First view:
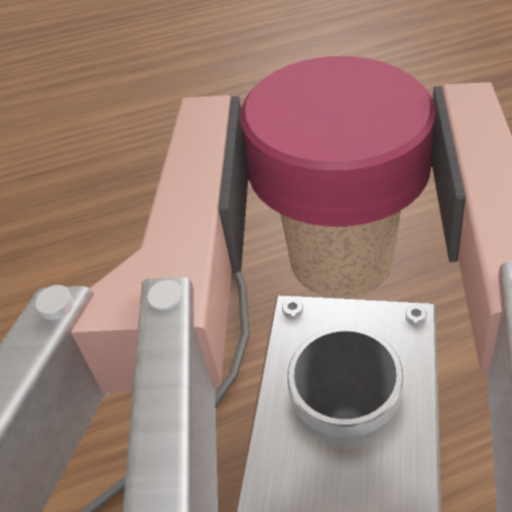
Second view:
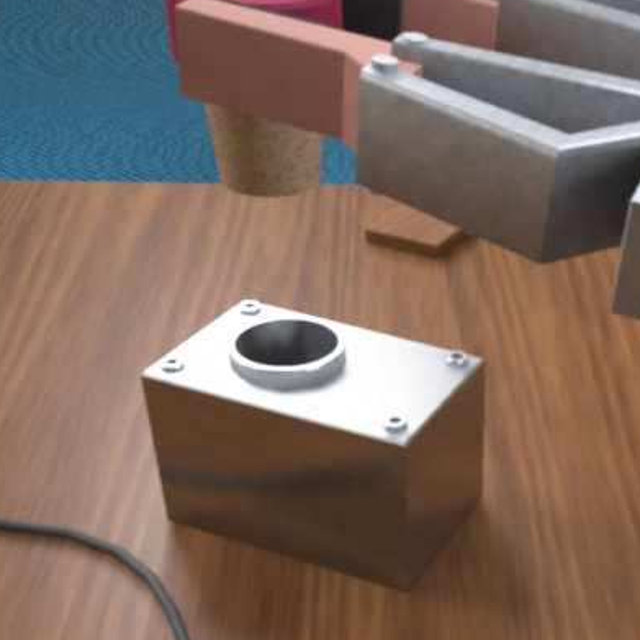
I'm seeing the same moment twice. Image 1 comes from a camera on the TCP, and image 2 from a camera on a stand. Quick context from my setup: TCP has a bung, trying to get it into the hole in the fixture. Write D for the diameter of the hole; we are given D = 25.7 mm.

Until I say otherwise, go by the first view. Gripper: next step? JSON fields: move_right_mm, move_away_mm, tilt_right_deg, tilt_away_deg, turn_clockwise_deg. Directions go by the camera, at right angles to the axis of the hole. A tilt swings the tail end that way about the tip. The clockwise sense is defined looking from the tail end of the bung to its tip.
{"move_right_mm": 0.0, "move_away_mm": 0.0, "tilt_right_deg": 0, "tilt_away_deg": 0, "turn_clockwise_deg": 0}
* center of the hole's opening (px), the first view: [345, 372]
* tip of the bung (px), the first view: [341, 257]
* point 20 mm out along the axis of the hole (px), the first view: [343, 321]
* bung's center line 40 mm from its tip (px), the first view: [337, 105]
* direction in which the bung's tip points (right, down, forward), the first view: [0.03, 0.79, 0.61]
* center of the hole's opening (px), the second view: [286, 342]
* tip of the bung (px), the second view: [271, 178]
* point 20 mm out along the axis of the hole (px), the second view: [279, 266]
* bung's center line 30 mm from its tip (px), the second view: [257, 37]
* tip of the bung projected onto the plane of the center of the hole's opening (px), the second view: [286, 342]
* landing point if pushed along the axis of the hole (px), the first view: [345, 372]
